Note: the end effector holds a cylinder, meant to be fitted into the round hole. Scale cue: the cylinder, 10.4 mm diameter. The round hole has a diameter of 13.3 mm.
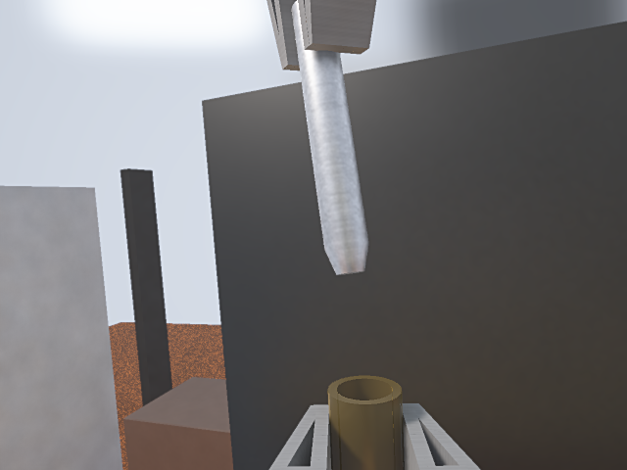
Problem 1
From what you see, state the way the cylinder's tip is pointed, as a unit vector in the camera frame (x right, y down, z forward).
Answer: [0.13, 0.98, -0.14]
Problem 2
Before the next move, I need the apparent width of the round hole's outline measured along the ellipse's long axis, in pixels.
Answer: 56 px
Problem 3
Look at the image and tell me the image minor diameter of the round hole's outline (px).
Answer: 22 px
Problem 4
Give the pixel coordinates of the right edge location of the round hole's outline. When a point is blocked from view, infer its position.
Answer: [392, 388]
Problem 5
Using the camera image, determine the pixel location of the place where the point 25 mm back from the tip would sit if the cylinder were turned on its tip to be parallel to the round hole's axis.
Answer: [346, 164]
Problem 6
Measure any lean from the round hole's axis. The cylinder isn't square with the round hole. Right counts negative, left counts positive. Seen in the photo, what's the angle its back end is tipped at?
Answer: 6°
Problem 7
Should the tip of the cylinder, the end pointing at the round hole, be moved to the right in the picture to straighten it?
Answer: No
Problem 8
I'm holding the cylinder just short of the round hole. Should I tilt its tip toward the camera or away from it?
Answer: Away from the camera.
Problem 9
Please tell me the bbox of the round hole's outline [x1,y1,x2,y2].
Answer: [336, 378, 392, 400]
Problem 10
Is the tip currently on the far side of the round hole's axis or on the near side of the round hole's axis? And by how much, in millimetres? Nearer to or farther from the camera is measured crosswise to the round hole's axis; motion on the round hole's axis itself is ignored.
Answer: Near side, 2.1 mm
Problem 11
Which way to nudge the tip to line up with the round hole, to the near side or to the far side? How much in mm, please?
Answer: Far side, 2.1 mm
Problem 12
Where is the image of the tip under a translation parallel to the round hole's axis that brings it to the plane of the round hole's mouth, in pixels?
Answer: [355, 392]
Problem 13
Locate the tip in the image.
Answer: [350, 273]
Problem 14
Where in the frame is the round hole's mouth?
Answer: [364, 388]
